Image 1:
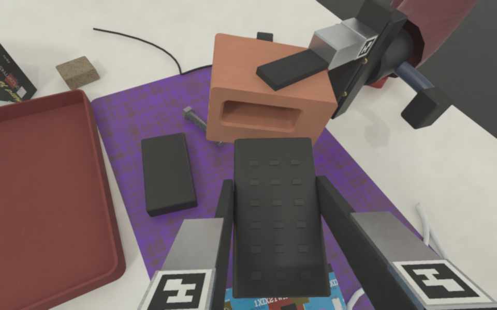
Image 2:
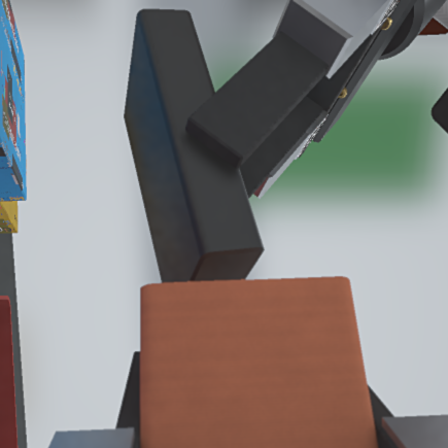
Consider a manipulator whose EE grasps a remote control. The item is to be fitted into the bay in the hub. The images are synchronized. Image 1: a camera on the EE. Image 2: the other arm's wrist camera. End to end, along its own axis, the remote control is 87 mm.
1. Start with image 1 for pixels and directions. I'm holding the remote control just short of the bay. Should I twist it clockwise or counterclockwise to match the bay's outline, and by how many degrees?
Clockwise, 12 degrees.

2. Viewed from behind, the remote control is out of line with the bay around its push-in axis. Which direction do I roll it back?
Clockwise

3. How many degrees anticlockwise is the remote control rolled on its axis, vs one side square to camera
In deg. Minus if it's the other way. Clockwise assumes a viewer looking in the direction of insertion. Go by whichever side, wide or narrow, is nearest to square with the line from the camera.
-5

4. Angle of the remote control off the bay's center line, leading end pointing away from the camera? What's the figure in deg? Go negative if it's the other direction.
-10

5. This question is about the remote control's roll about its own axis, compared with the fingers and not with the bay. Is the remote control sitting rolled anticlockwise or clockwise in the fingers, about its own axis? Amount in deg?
0 degrees

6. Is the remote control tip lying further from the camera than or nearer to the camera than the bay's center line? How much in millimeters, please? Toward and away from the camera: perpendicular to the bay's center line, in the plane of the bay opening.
12 mm further

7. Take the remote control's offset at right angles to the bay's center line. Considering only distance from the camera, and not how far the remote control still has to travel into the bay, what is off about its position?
It is too far from the camera

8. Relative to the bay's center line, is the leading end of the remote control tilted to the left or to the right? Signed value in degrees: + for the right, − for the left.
2

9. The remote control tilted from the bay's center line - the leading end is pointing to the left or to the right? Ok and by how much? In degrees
2 degrees right

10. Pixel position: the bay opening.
[261, 117]

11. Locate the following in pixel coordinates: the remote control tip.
[272, 144]

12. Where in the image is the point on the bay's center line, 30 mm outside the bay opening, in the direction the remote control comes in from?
[264, 155]

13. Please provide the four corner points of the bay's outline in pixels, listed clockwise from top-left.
[224, 101], [302, 111], [292, 131], [220, 123]

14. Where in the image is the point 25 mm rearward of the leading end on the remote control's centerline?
[274, 180]

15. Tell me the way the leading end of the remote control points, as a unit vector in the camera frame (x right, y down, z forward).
[-0.02, -0.90, 0.43]

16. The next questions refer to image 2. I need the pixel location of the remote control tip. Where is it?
[213, 292]

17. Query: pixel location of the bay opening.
[247, 343]

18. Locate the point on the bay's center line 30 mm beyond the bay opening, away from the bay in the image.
[239, 254]

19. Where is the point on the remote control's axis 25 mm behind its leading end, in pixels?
[193, 220]

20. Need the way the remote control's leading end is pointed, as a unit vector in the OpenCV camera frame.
[0.23, 0.91, -0.35]

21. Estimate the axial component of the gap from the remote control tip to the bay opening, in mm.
13

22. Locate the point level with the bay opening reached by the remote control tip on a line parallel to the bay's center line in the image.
[215, 334]

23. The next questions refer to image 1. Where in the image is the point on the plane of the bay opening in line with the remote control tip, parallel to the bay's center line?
[270, 129]

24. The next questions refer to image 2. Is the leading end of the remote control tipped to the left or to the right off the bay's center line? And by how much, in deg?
11 degrees right

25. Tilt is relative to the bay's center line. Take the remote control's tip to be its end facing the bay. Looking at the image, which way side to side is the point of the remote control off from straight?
Right
